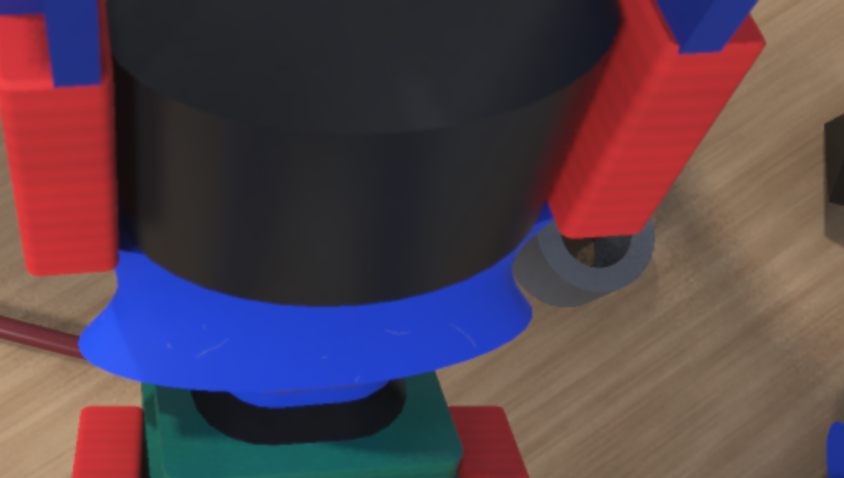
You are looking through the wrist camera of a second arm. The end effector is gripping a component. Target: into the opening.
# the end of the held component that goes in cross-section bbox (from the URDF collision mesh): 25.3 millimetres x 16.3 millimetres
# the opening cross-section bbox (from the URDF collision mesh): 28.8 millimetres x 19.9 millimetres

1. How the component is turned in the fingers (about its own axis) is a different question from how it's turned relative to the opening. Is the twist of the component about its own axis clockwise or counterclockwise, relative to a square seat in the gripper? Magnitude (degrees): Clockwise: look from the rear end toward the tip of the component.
Clockwise, 1 deg
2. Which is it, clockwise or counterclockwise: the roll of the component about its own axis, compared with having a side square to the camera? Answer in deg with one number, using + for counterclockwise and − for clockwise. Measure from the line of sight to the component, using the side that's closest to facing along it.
17
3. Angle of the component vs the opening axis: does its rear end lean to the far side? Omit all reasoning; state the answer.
No
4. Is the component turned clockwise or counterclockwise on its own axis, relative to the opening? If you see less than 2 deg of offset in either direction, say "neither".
neither
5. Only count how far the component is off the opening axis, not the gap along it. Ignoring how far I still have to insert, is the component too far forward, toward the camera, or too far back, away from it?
It's too far back.
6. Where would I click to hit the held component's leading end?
[303, 354]
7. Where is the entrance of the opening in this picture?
[298, 384]
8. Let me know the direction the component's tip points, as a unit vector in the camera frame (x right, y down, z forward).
[0.00, 0.54, 0.84]
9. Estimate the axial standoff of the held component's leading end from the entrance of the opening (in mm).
3.6 mm
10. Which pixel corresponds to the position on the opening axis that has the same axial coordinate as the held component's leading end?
[301, 366]
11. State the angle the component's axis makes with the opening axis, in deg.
10 deg
